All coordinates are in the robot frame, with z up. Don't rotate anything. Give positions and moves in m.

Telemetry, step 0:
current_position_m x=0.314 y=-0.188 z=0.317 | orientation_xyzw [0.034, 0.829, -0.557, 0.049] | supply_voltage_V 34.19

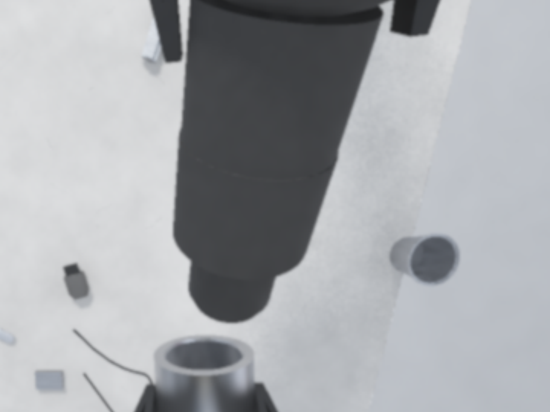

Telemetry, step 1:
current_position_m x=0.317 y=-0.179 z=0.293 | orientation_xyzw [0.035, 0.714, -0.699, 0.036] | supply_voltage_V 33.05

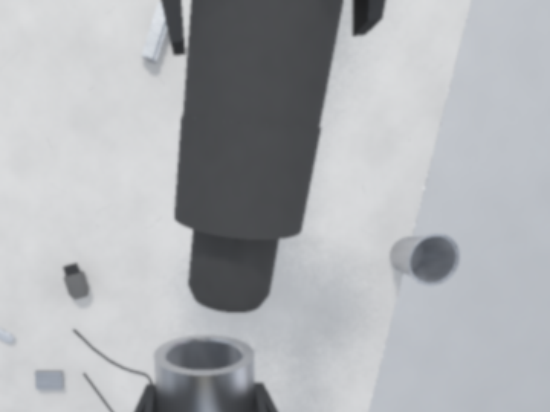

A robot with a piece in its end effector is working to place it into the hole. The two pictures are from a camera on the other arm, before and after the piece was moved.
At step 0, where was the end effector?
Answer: x=0.314 y=-0.188 z=0.317

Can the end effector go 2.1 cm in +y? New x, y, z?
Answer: x=0.317 y=-0.158 z=0.293
